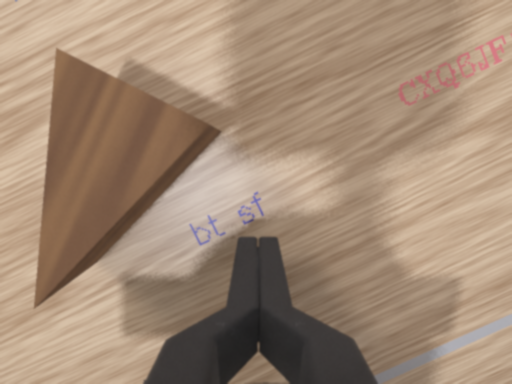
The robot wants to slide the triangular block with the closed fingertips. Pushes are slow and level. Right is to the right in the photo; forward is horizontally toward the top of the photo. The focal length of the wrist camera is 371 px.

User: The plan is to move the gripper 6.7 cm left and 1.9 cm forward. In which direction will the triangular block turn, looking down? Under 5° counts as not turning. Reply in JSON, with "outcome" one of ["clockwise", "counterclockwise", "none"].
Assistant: {"outcome": "clockwise"}

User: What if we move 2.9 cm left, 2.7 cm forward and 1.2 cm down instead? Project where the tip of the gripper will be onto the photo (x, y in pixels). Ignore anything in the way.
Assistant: (162, 165)

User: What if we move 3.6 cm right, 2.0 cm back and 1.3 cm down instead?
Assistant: (367, 310)
